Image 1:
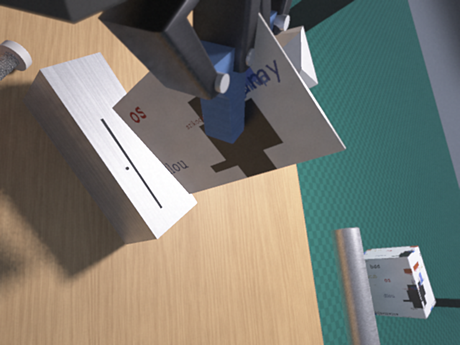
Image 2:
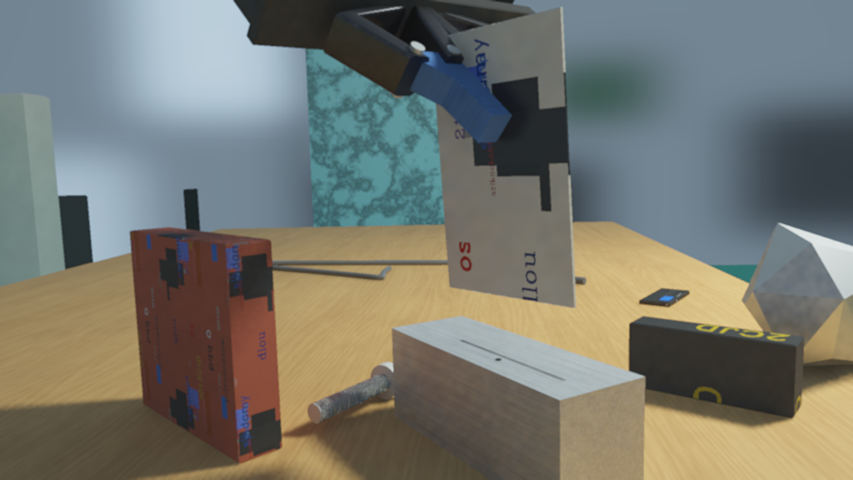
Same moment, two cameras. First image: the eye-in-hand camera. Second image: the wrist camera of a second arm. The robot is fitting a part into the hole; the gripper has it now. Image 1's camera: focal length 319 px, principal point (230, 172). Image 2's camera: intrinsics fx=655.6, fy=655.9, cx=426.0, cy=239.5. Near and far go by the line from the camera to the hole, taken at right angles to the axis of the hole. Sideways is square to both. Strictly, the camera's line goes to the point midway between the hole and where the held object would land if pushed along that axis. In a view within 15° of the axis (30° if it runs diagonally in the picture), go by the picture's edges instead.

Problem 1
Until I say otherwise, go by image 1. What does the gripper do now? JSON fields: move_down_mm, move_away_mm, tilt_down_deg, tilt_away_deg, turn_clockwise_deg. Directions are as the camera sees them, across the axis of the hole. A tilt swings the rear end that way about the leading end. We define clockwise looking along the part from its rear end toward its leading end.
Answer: {"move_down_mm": 0.2, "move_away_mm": -0.3, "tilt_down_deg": 0, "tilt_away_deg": 4, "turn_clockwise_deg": 10}
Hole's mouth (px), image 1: (132, 165)
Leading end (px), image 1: (152, 153)
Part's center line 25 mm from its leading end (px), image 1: (180, 138)
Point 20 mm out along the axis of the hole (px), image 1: (152, 154)
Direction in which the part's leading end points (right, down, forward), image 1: [-0.64, 0.21, 0.74]
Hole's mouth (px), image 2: (507, 358)
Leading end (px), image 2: (507, 296)
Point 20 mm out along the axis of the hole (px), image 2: (506, 298)
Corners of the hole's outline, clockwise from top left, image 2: (459, 340), (463, 340), (566, 379), (561, 380)
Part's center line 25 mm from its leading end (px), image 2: (502, 221)
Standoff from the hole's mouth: 20.5 mm
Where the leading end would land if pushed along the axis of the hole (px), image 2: (507, 357)
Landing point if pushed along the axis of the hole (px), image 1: (132, 164)
